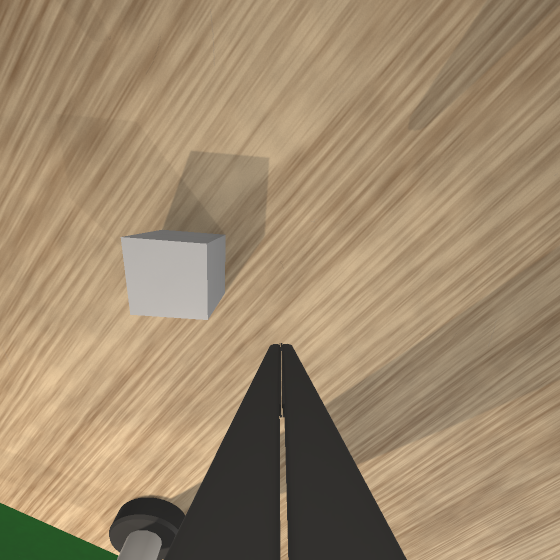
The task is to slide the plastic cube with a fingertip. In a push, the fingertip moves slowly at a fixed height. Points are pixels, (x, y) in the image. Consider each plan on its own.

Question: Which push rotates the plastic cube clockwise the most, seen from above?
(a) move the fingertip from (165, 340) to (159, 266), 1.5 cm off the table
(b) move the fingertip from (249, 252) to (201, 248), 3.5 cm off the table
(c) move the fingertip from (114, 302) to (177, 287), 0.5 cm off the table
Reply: (a)
